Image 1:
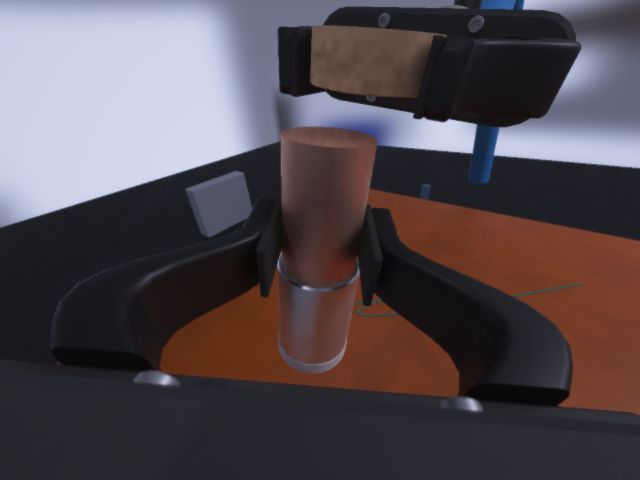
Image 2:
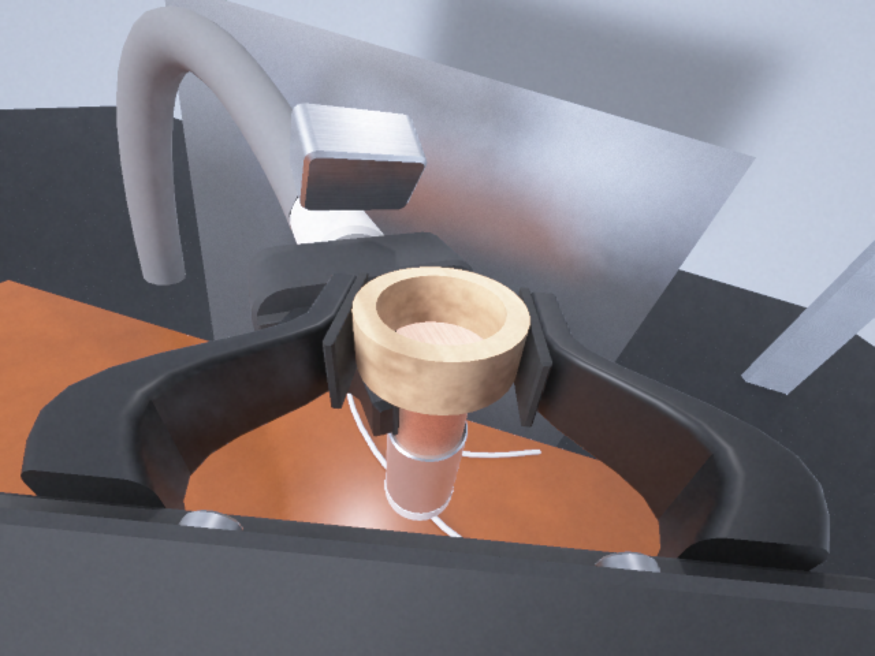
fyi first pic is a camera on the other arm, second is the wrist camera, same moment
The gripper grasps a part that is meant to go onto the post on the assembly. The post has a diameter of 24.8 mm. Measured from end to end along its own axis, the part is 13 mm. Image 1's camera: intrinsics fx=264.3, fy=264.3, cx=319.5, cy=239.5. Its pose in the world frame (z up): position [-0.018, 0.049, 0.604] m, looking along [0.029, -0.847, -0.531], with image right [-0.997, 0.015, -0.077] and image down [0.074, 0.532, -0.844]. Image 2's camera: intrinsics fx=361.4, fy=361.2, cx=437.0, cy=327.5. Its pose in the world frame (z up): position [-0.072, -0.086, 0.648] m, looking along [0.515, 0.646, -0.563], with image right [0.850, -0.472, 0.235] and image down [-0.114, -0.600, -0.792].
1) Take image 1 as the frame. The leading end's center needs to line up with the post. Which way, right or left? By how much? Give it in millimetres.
9 mm left

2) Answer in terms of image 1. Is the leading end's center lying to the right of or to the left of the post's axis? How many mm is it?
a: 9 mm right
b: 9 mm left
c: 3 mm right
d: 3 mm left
a

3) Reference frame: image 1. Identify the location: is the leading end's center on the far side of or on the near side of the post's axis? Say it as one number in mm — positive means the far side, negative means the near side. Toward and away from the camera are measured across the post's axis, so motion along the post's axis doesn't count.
18

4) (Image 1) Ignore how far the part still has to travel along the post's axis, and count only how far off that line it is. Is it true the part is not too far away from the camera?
No

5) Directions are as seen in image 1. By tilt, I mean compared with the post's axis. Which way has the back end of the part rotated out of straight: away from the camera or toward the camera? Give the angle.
Toward the camera, 5°
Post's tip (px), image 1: (329, 135)
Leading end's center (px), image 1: (369, 86)
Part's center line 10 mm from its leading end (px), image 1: (375, 43)
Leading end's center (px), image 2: (437, 355)
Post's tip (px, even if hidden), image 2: (441, 335)
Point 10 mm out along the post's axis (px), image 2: (445, 306)
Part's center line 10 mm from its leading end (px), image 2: (440, 316)
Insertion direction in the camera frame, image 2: [-0.11, 0.77, 0.63]
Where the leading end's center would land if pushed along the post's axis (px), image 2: (432, 389)
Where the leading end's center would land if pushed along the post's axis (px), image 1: (363, 127)

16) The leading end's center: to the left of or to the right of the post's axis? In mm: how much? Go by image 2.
0 mm

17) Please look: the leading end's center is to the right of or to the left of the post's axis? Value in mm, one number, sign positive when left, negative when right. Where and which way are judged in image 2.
0
